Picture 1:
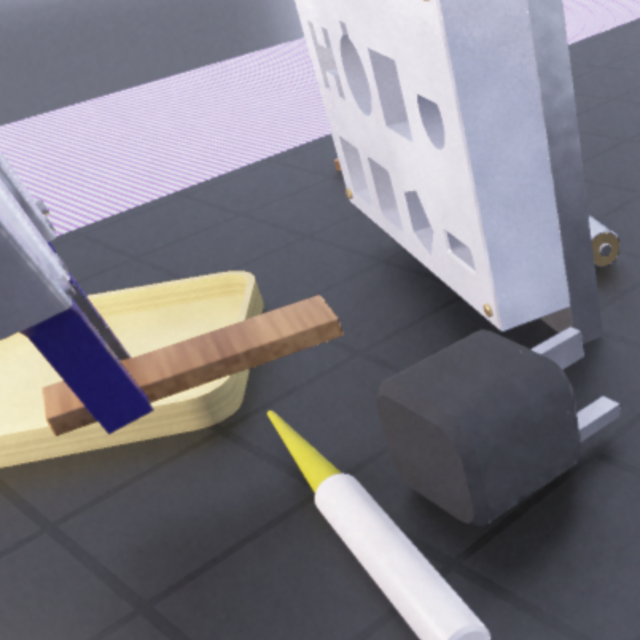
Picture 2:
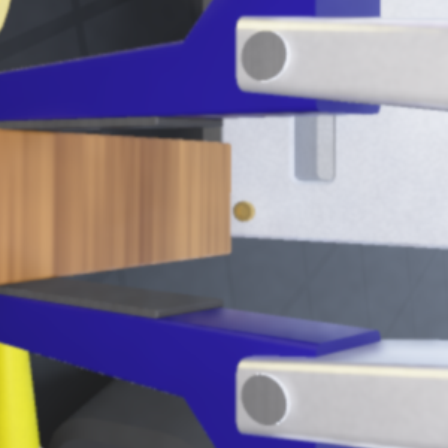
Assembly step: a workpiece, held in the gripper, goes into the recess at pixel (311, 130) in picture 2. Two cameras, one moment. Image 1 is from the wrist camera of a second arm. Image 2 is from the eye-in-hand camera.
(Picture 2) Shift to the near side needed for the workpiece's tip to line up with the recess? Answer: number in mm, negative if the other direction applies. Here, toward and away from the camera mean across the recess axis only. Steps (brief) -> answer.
Picture 2: tip at [215, 198], recess at [311, 130]
Picture 1: tip at [332, 314], recess at [459, 251]
Let g be the gap along the axis, d the offset away from picture 2's camera, and s the offset downward in picture 2
s ≈ 12.1 mm
In picture 2 it looks 14.4 mm out along the axis: 0.31 g + 0.95 d - 0.08 s = 14.4
In picture 1 it looks 40.1 mm out along the axis: 0.95 g + 0.12 d - 0.28 s = 40.1
Solving: g = 45.6 mm, d = 1.3 mm
So: 1.3

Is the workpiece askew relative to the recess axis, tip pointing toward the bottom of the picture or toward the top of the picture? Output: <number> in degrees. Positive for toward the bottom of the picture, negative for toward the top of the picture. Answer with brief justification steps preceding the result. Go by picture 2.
Tip at [215, 198]
50 mm back along its center line: [54, 203]
If it were straight, that would be at [59, 211]
The difference has a component of 7.4 px toward the top of the picture
At about 7.59 px/mm, that's 7.4 / 7.59 = 1.0 mm
Its back end leans asin(1.0 / 50) = 1° that way, so its tip points toward the bottom of the picture
So: 1
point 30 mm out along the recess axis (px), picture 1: [368, 281]
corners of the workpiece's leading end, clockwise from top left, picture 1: [321, 296], [338, 318], [343, 333], [325, 310]
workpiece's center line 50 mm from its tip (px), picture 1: [150, 376]
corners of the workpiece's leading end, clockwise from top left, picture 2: [202, 145], [229, 145], [229, 251], [201, 249]
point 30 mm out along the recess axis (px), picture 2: [255, 127]
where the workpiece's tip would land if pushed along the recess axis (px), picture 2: [307, 190]
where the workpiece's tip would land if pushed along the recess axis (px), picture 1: [475, 266]
